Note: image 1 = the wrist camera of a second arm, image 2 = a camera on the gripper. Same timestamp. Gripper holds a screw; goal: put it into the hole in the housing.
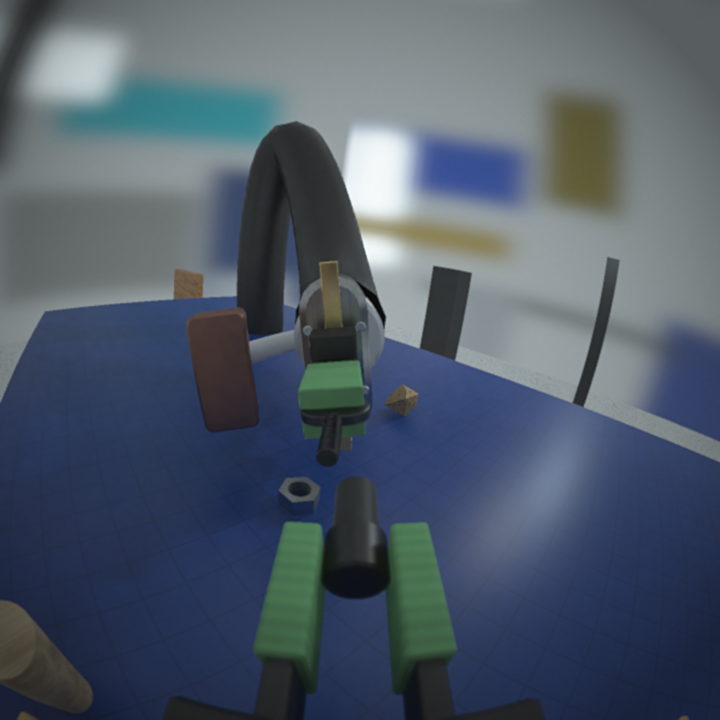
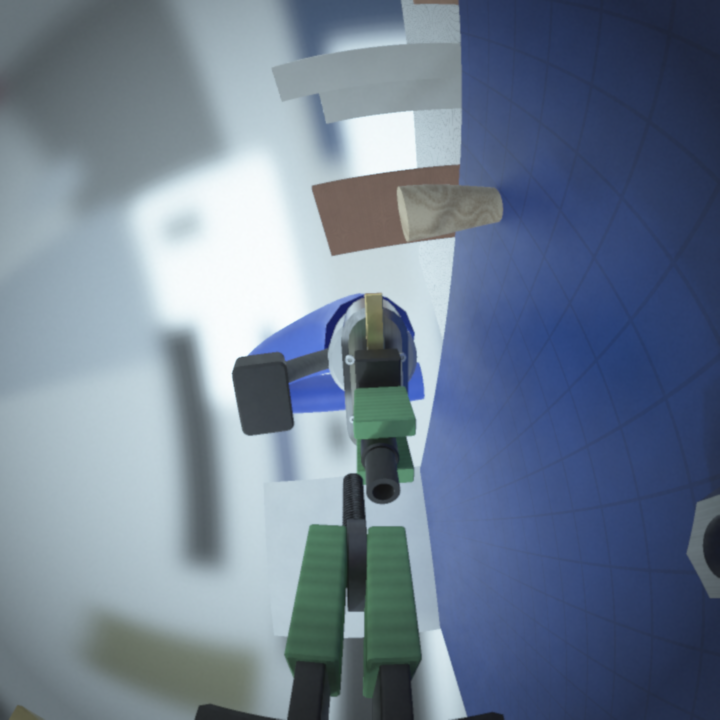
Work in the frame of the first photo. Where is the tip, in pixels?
[326, 458]
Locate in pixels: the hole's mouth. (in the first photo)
[356, 492]
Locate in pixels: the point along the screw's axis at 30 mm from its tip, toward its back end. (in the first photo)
[335, 412]
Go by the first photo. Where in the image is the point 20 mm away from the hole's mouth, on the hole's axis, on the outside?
[356, 452]
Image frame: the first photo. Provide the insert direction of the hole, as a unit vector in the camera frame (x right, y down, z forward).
[-0.01, 0.27, -0.96]
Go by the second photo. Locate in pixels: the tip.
[353, 480]
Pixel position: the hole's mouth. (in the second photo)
[383, 492]
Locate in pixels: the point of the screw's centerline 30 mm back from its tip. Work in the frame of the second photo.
[355, 563]
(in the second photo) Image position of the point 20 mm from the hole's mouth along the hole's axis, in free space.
[387, 540]
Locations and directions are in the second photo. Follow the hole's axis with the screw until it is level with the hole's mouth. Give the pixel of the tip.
[353, 474]
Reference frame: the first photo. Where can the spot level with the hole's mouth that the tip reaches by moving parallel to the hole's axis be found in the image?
[326, 464]
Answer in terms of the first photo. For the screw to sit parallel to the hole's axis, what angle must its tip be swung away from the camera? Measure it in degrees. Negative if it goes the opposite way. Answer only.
2
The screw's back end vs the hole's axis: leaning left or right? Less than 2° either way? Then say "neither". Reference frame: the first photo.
neither
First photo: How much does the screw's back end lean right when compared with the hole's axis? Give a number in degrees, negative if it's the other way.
1
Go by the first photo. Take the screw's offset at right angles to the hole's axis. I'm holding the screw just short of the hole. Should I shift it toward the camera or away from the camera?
I should shift it away from the camera.
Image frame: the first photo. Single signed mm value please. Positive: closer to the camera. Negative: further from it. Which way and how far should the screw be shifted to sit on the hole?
-8.2
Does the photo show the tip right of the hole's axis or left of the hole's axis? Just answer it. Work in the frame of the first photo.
left
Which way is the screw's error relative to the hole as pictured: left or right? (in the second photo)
Left
